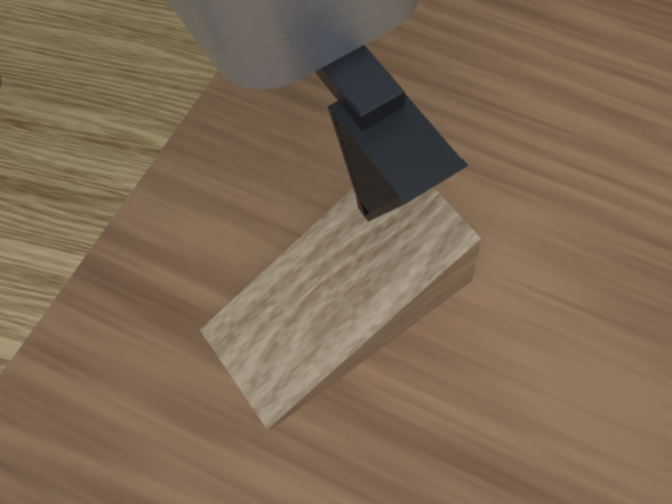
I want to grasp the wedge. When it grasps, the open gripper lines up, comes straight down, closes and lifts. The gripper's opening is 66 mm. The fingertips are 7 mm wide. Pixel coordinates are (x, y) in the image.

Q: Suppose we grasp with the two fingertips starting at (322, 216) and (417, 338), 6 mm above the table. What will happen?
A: It's held firmly, and lifts cleanly.
